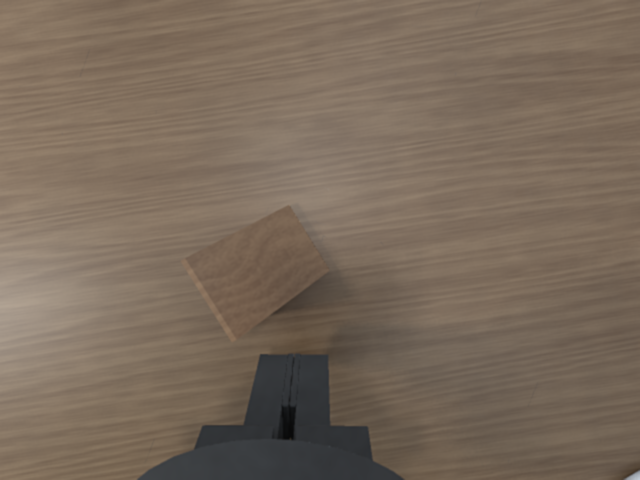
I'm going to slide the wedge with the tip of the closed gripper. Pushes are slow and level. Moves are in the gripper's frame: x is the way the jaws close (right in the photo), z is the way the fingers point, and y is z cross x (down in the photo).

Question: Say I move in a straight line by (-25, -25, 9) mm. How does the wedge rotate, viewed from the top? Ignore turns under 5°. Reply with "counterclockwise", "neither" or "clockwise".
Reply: clockwise
